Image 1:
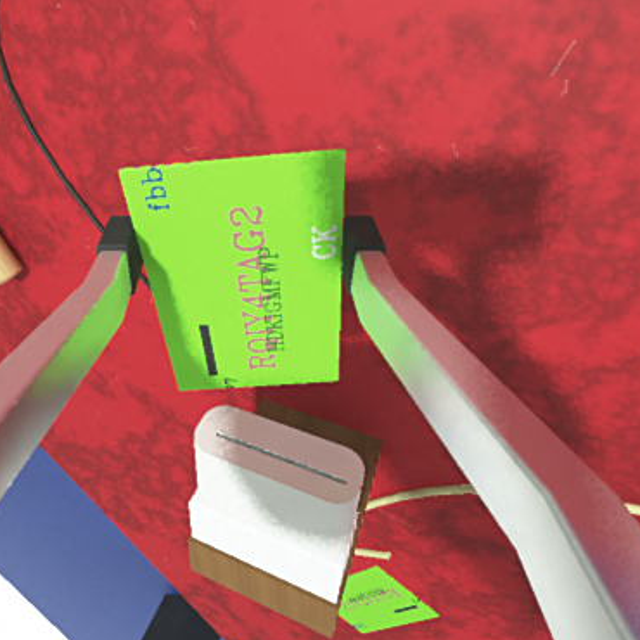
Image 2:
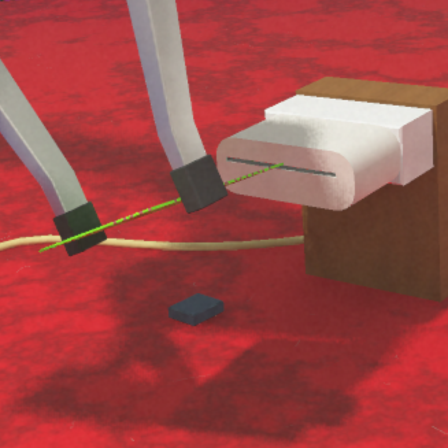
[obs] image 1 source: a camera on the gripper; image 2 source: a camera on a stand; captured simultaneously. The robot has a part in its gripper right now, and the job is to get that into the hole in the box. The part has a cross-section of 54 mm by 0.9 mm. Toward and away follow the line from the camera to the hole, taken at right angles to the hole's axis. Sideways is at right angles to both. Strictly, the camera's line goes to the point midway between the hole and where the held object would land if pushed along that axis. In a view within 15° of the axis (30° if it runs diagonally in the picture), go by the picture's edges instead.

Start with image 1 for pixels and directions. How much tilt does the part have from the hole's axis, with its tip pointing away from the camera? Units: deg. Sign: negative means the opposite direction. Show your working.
Tip at (257, 385)
50 mm back along its center line: (244, 274)
If it were straight, that would be at (260, 263)
The difference has a component of 10.1 px closer to the camera
At about 2.0 px/mm, that's 10.1 / 2.0 = 5.0 mm
Its back end leans asin(5.0 / 50) = 6° that way, so its tip points farther from the camera
=> 6

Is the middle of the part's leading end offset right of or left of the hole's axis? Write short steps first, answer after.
Tip at (257, 385), hole at (278, 456)
Gap along the axis ≈ 45.3 mm
Pushed straight in, it lands at (255, 466)
Its miss has a component of 22.1 px left
Scale that way ≈ 2.56 px/mm
Offset = 22.1 / 2.56 = 8.6 mm
=> left

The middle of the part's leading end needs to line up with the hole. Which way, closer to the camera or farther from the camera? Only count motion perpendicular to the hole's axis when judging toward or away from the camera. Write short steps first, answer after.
Image 1: tip at (257, 385), hole at (278, 456)
Image 2: tip at (228, 183), hole at (279, 166)
Let g be the gap along the axis, d the offset away from image 1's camera, and s the offset to the right in image 1
s ≈ -8.6 mm
In image 1 it looks 22.2 mm out along the axis: 0.59 g + 0.81 d + 0.03 s = 22.2
In image 2 it looks -3.4 mm across the axis (down is positive): 0.98 d - 0.18 s = -3.4
Solving: g = 45.0 mm, d = -5.0 mm
=> farther

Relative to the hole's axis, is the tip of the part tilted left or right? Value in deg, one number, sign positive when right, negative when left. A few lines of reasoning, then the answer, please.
Tip at (257, 385)
50 mm back along its center line: (244, 274)
If it were straight, that would be at (260, 263)
The difference has a component of 15.5 px left
At about 3.52 px/mm, that's 15.5 / 3.52 = 4.4 mm
Its back end leans asin(4.4 / 50) = 5° that way, so its tip points right
=> 5

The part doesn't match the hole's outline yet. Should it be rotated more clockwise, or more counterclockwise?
It should be rotated more clockwise.

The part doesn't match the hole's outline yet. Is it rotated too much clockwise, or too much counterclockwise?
It's rotated too much counterclockwise.
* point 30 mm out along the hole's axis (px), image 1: (281, 405)
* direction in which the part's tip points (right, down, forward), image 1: [0.10, 0.78, 0.62]
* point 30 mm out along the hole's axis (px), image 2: (238, 188)
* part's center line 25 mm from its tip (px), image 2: (193, 196)
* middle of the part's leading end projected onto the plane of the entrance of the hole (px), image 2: (291, 151)
